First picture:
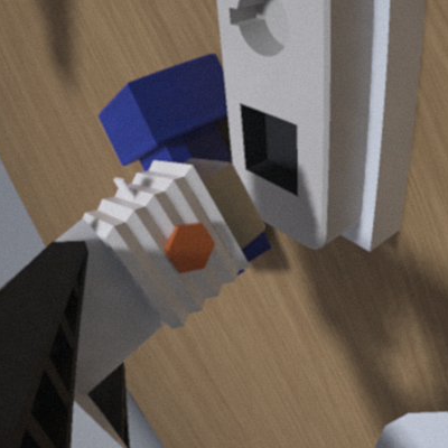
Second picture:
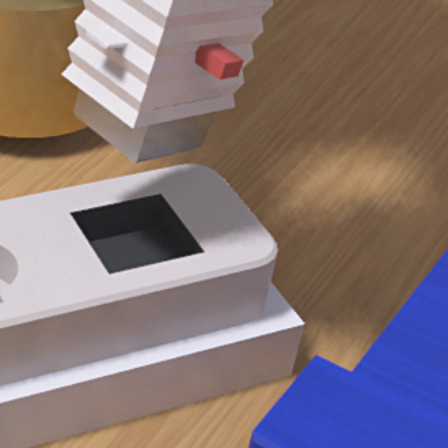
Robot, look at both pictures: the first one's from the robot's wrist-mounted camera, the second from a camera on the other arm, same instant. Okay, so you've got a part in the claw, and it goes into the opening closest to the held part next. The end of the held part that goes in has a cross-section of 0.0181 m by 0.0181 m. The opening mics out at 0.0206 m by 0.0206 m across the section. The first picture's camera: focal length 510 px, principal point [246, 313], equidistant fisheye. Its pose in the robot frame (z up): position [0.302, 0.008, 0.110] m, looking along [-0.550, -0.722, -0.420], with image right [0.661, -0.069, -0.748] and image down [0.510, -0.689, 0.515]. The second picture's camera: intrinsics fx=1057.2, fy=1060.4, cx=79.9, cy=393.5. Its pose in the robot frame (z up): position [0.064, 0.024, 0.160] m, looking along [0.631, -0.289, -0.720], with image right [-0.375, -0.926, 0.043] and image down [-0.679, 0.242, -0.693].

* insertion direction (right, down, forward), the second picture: [-0.04, 0.69, 0.72]
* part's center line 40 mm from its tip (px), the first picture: [93, 301]
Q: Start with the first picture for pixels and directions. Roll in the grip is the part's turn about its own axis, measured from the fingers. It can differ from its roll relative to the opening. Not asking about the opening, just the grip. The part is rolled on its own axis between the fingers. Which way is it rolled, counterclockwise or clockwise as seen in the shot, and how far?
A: Counterclockwise, 24°
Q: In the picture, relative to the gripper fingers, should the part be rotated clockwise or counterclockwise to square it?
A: It should be rotated clockwise.
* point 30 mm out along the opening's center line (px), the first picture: [173, 196]
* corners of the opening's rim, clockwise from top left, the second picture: [69, 212], [160, 193], [205, 252], [109, 274]
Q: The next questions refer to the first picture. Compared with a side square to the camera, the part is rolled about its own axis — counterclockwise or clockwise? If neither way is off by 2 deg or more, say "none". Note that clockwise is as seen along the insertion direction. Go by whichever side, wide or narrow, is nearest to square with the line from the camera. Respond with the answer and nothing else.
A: clockwise
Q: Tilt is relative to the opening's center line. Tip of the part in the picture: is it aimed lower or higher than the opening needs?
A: higher
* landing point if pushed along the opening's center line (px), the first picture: [286, 161]
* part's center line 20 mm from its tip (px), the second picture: [168, 32]
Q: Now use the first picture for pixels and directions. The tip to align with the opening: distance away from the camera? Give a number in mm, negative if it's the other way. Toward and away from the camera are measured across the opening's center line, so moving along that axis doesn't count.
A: 4.1
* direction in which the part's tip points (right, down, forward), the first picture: [0.72, -0.65, 0.26]
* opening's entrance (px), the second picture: [136, 232]
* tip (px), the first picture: [228, 190]
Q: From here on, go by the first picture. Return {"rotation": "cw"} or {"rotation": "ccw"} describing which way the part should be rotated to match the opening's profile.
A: {"rotation": "cw"}
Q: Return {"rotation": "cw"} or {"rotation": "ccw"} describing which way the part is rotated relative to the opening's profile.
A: {"rotation": "ccw"}
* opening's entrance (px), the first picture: [268, 149]
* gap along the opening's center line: 18.8 mm
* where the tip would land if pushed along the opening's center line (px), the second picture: [129, 213]
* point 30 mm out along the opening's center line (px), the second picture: [149, 97]
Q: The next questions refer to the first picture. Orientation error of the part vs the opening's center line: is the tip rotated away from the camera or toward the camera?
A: toward
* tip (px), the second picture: [137, 132]
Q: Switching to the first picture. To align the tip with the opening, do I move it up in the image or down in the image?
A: up
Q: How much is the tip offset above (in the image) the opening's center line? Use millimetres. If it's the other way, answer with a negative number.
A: -4.8
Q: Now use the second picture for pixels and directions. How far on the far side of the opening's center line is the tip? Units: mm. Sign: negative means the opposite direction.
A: 6.1
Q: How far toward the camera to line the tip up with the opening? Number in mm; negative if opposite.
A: 6.1
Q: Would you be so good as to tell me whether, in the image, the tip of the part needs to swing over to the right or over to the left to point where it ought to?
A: It needs to swing 11° over to the right.
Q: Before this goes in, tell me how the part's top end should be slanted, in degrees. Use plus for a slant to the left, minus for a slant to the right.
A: +11°
